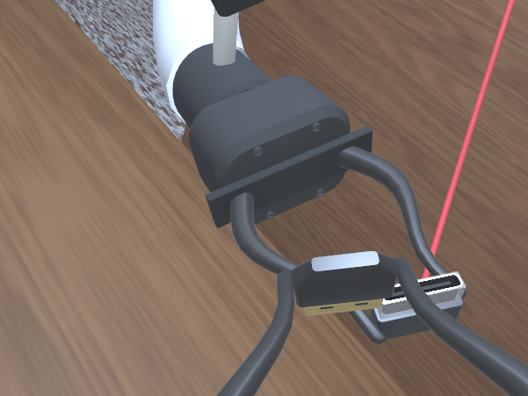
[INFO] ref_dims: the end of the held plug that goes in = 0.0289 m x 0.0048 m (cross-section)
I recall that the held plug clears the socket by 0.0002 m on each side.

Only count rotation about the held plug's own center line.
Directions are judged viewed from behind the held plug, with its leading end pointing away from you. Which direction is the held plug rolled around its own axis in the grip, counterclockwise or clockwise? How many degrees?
counterclockwise, 1.0°
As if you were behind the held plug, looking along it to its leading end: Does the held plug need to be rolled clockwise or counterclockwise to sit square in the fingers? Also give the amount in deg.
clockwise, 1.0°
